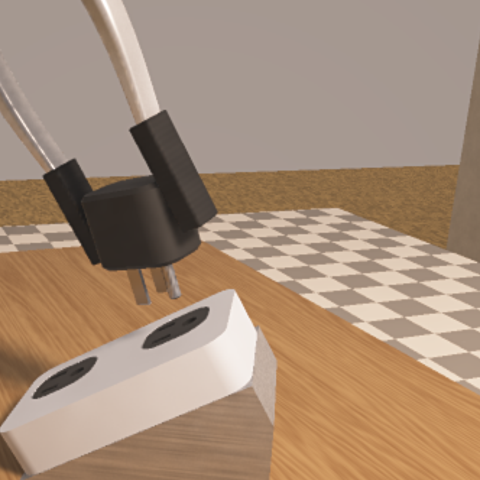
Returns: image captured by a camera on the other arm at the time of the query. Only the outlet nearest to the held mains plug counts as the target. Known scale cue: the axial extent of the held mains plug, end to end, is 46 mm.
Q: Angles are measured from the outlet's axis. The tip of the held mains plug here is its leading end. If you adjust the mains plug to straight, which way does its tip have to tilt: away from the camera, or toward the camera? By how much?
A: Toward the camera, 4 degrees

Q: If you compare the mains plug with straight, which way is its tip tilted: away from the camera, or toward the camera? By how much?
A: Away from the camera, 4 degrees

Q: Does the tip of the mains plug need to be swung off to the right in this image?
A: Yes.

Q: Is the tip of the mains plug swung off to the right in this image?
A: No.

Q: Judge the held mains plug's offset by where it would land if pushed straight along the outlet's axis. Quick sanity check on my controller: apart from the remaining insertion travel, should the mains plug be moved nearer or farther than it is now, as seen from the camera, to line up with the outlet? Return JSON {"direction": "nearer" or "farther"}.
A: {"direction": "nearer"}

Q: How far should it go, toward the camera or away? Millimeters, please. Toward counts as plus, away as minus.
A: +5.3 mm

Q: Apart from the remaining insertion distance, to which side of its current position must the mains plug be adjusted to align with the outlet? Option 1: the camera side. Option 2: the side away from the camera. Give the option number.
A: 1

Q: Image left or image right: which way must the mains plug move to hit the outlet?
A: Image left

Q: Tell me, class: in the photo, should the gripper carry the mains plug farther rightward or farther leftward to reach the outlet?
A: It should carry it farther leftward.
